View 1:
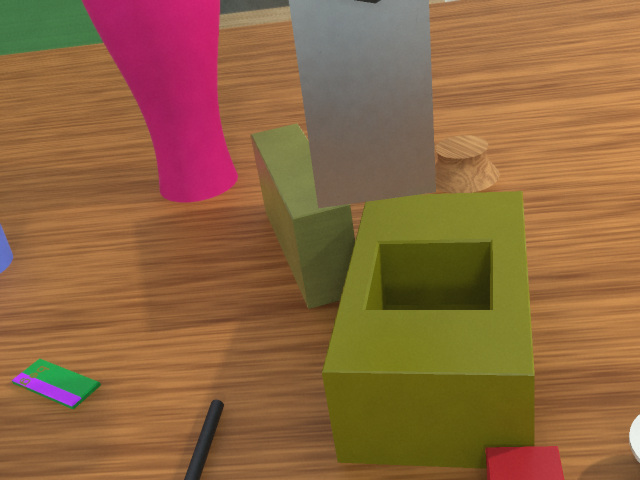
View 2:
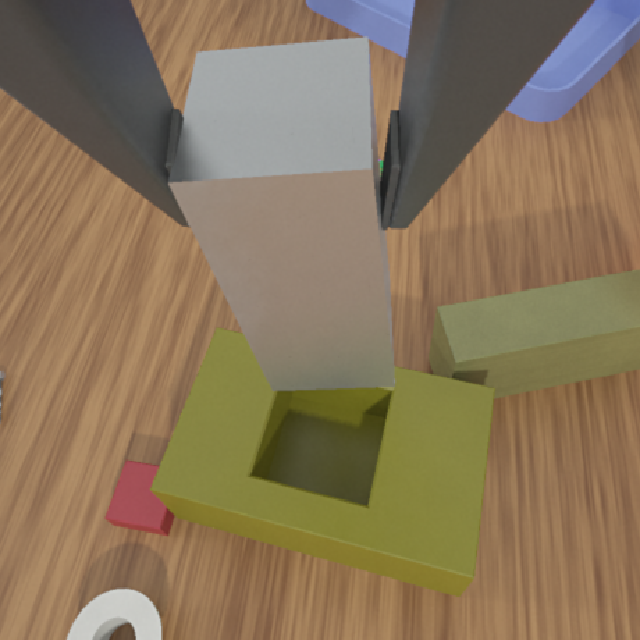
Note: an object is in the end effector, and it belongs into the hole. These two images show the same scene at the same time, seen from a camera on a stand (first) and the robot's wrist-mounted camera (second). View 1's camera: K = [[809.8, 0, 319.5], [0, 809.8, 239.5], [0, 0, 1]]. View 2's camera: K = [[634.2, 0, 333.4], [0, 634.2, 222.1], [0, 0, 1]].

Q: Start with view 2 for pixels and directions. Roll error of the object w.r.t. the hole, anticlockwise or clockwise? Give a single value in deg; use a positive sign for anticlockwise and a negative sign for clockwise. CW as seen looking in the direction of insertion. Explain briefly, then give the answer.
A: Across its lower end, its midline runs from [276, 335] to [392, 330]
Matched to the hole, that would run from [278, 322] to [391, 343]
So it's rolled about 14° anticlockwise
Answer: +14

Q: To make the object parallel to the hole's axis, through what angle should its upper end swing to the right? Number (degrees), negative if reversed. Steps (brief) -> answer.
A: Lower end at [333, 332]
50 mm back along its center line: [314, 255]
If it were straight, that would be at [327, 252]
The difference has a component of 13.4 px to the left
At about 3.38 px/mm, that's 13.4 / 3.38 = 4.0 mm
Its upper end leans asin(4.0 / 50) = 5° that way, so its lower end points to the right
Answer: +5

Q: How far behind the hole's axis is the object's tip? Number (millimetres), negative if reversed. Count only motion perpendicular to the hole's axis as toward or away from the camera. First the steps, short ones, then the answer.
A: View 2: lower end at [333, 332], hole at [323, 430]
View 1: lower end at [369, 169], hole at [430, 272]
Let g be the gap along the axis, d the offset away from view 2's camera, and s the offset to the right in view 2
s ≈ 7.9 mm
In view 2 it looks 32.3 mm out along the axis: 0.34 g + 0.94 d - 0.04 s = 32.3
In view 1 it looks 39.8 mm out along the axis: 0.82 g - 0.14 d + 0.55 s = 39.8
Solving: g = 46.3 mm, d = 18.0 mm
Answer: +18.0

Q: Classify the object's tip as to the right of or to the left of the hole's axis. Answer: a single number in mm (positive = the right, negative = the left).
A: +7.9

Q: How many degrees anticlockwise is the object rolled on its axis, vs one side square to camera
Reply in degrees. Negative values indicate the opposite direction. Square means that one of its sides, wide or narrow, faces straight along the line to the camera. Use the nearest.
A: -14

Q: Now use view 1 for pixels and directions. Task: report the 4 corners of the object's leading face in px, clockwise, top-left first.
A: [310, 149], [416, 135], [436, 192], [318, 208]

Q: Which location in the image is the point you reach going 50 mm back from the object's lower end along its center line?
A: [358, 43]

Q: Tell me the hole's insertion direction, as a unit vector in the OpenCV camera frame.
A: [0.14, 0.84, 0.52]

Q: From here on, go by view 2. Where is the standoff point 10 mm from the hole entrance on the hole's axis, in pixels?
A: [322, 421]

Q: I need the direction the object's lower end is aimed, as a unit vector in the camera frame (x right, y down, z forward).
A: [0.12, 0.60, 0.79]

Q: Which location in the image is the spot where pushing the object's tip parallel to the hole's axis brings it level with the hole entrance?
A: [338, 385]

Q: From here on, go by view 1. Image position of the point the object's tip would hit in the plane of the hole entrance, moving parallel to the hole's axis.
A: [381, 271]

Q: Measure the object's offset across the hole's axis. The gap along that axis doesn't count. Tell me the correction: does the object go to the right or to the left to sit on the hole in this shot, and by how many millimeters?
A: To the right, 19.2 millimeters
